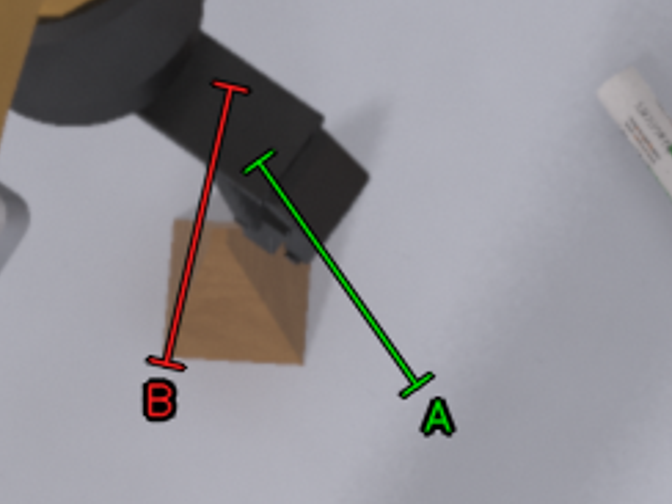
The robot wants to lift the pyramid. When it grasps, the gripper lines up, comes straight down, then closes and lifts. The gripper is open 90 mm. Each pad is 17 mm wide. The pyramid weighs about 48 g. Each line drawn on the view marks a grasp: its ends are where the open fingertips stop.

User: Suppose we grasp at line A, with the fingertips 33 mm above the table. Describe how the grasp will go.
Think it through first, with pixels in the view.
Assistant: Open fingertips: (258, 161) and (416, 385)
Way in: clear.
The fingers overlap it by 8 mm from their tips.
They only catch its edge, so the first finger pushes it aside.
Answer: A finger catches its edge, and pushes it aside.
